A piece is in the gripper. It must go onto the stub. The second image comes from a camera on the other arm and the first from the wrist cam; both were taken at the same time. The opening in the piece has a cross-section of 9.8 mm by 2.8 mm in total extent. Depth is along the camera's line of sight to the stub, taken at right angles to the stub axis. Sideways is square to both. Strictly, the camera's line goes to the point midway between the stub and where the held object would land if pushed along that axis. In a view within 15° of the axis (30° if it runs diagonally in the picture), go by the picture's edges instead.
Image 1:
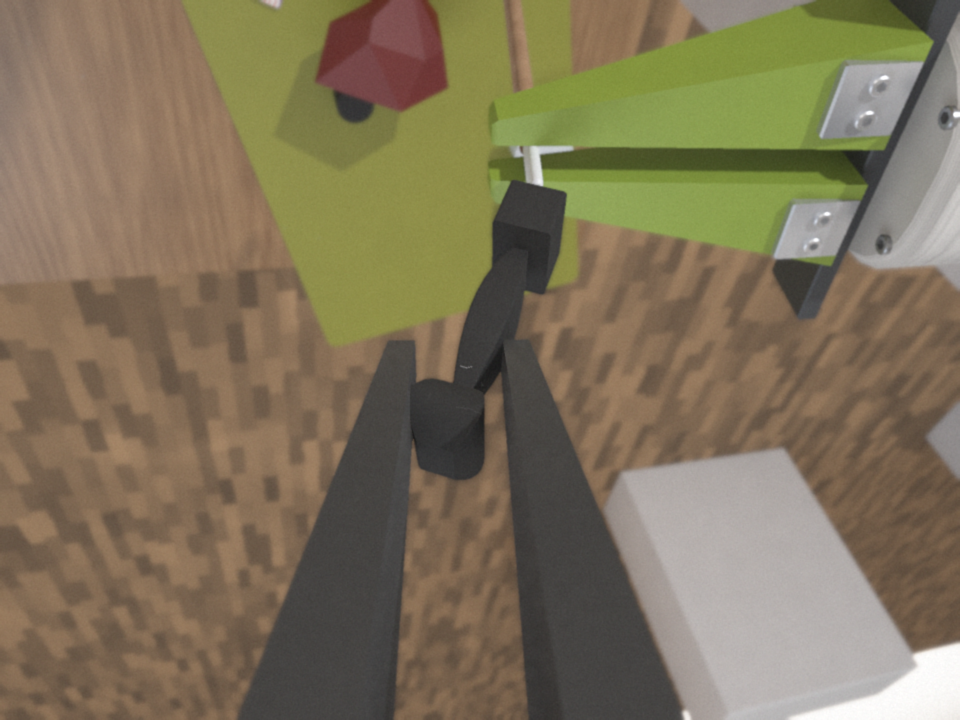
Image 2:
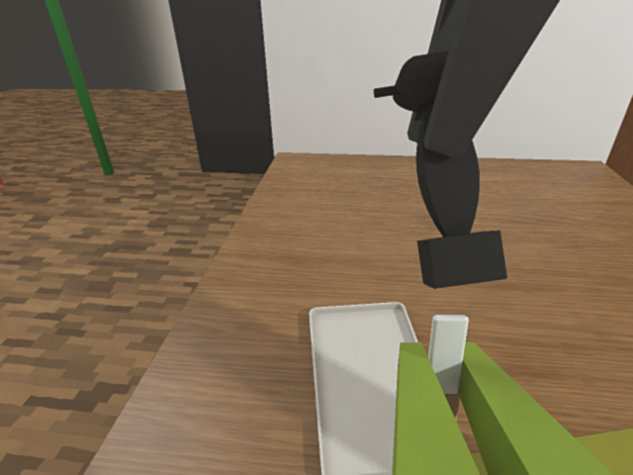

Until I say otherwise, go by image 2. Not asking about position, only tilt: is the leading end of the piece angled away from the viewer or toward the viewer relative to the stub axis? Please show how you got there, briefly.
If it were straight, the piece would be seen about 66° from end-on
It's seen about 82° from end-on
Its rear end leans 82 - 66 = 16° away from the viewer, so its leading end points toward the viewer
Answer: toward
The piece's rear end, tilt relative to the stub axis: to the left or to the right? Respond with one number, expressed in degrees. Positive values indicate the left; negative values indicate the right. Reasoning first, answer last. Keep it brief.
Leading end at (463, 281)
50 mm back along its center line: (435, 94)
If it were straight, that would be at (491, 76)
The difference has a component of 55.9 px to the left
At about 4.34 px/mm, that's 55.9 / 4.34 = 12.9 mm
Its rear end leans asin(12.9 / 50) = 15° that way, so its leading end points to the right
Answer: 15
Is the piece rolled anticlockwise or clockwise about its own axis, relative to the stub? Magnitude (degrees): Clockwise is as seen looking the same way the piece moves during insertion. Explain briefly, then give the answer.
Across its leading end, its midline runs from (427, 286) to (498, 276)
Matched to the stub, that would run from (427, 286) to (498, 276)
So it's rolled about 0°
Answer: 0°
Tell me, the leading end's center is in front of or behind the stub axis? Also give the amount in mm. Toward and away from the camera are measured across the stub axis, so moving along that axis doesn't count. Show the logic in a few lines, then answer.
Image 2: leading end at (463, 281), stub at (450, 316)
Image 1: leading end at (536, 217), stub at (536, 199)
Let g be the gap along the axis, d the offset away from image 2's camera, and s the offset to the right in image 2
s ≈ 1.9 mm
In image 2 it looks 9.5 mm out along the axis: 0.87 g + 0.49 d = 9.5
In image 1 it looks -0.5 mm across the axis (right is positive): -0.86 d + 0.52 s = -0.5
Solving: g = 9.9 mm, d = 1.7 mm
Answer: behind, 1.7 mm
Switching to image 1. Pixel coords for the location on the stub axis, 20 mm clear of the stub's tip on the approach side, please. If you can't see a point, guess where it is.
(543, 257)
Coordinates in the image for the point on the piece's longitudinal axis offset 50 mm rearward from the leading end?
(455, 413)
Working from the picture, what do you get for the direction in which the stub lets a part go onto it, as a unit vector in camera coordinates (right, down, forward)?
[-0.02, -0.74, 0.67]
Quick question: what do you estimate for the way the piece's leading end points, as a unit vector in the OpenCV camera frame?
[0.32, -0.79, 0.53]
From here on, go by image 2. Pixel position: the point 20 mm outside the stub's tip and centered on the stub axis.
(459, 247)
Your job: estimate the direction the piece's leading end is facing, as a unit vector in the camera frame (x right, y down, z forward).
[0.14, 0.99, -0.01]
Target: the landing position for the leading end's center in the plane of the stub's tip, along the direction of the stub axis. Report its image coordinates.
(458, 314)
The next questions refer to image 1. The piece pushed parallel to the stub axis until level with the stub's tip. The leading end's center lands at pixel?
(533, 190)
